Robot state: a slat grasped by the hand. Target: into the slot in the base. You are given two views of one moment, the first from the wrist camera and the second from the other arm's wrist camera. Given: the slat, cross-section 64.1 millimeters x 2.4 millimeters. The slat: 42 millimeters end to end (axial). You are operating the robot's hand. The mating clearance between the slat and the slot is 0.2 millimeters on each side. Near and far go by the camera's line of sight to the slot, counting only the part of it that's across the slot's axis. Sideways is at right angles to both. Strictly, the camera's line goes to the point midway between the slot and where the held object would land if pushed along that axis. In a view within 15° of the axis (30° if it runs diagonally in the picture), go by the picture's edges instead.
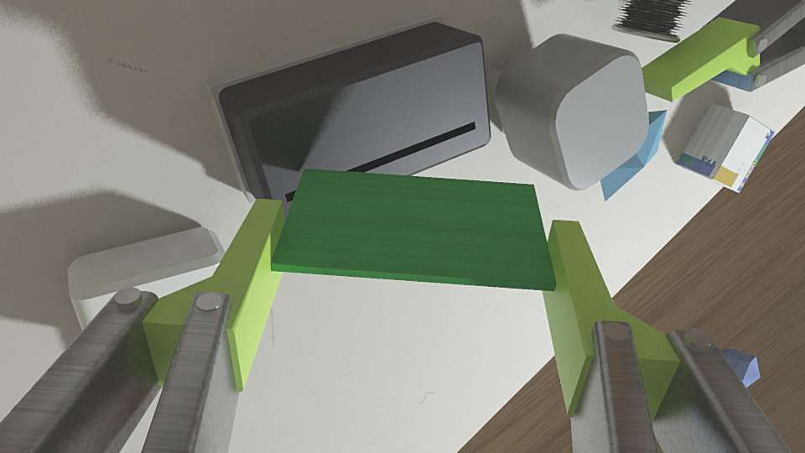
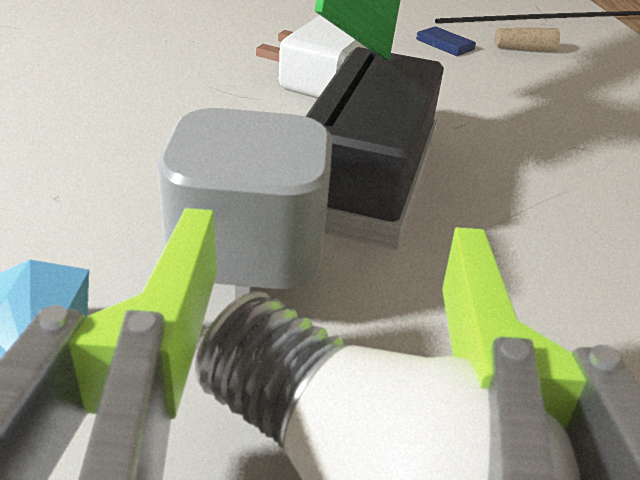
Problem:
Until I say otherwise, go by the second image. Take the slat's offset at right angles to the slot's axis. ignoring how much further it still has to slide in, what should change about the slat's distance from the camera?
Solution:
make it farther
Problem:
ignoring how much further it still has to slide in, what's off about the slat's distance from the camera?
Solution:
it's too close
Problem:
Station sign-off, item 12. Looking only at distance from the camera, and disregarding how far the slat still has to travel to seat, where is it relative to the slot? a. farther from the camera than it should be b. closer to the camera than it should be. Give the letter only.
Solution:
b
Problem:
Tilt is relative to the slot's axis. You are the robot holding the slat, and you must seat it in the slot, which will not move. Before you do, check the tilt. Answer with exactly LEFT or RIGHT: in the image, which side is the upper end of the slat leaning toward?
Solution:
RIGHT
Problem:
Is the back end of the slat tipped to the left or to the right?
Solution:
right
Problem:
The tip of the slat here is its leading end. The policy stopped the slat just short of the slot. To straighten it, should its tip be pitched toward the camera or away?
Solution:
Its tip should be pitched away from the camera.
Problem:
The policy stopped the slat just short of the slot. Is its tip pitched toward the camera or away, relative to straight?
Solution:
Its tip is pitched toward the camera.
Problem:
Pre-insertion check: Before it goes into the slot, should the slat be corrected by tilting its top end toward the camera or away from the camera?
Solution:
Its top end should be tilted 31° toward the camera.
